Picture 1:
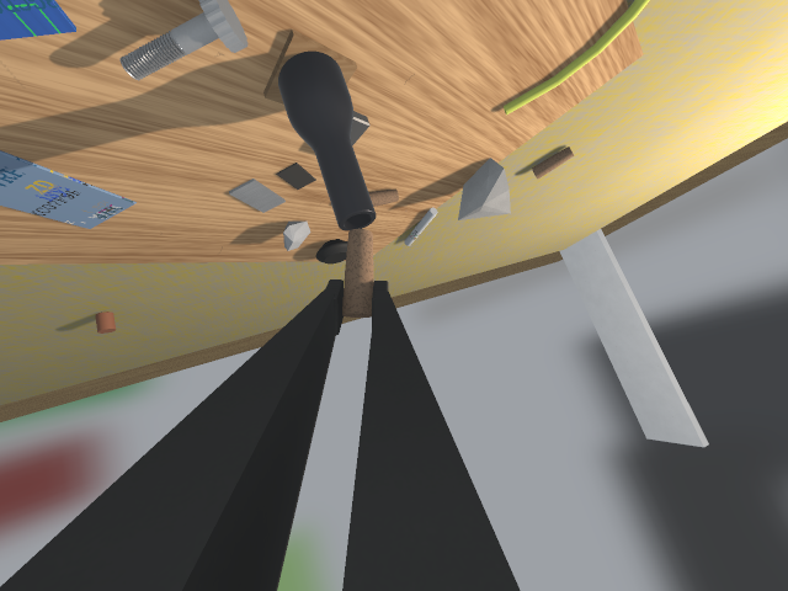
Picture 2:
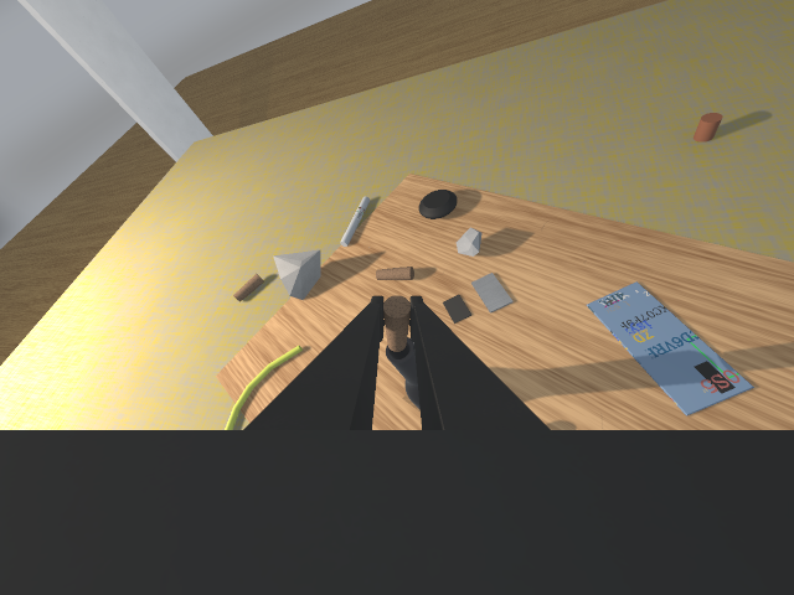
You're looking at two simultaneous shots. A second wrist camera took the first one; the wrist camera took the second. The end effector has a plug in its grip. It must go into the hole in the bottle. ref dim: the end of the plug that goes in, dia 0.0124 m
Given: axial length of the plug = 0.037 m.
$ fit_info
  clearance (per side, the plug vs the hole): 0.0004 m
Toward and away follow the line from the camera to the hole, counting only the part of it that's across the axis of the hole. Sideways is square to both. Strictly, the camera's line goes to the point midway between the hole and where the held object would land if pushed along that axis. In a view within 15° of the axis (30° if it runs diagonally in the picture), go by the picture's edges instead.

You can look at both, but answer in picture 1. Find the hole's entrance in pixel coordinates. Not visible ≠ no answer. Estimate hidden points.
[357, 221]

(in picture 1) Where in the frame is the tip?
[360, 233]

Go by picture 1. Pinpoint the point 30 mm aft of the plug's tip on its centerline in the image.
[358, 299]

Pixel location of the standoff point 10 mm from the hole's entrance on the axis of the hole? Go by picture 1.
[364, 241]

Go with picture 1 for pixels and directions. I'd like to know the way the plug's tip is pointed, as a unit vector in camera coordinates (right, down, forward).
[0.01, -0.98, 0.20]

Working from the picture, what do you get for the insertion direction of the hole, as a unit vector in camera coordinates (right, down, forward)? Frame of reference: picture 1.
[-0.32, -0.93, 0.20]

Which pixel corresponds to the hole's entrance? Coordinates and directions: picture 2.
[399, 349]

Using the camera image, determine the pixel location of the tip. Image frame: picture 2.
[396, 343]

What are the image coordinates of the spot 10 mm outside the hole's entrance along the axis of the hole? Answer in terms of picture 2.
[393, 341]

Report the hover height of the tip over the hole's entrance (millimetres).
5 mm

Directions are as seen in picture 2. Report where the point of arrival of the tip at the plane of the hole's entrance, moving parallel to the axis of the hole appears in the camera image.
[400, 347]

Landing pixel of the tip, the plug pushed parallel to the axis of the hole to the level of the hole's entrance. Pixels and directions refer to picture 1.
[357, 222]

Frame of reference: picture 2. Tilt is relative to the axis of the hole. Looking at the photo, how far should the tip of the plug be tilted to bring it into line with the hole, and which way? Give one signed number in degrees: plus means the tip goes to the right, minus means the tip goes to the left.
17°

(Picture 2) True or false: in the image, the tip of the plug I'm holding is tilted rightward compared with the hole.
False
